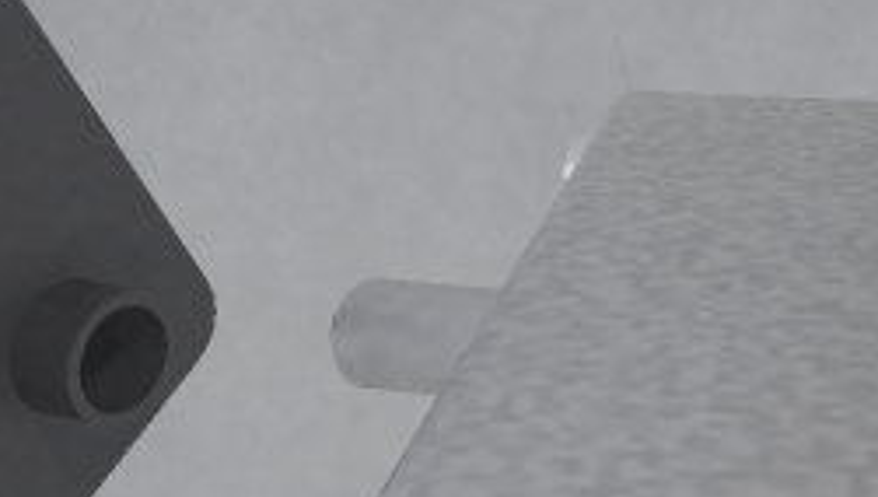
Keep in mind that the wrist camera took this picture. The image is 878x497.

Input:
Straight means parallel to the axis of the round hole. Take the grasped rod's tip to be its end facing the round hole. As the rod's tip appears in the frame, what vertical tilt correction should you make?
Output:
Tip tilted up

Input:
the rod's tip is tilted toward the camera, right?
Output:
no

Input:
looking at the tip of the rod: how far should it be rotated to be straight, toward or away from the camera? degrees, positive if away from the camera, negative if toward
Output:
-4°

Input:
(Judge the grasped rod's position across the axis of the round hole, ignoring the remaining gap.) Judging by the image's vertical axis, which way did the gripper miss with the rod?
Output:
Up

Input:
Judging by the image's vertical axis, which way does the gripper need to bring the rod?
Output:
Down

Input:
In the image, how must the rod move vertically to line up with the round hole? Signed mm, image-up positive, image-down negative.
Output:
-7.4 mm
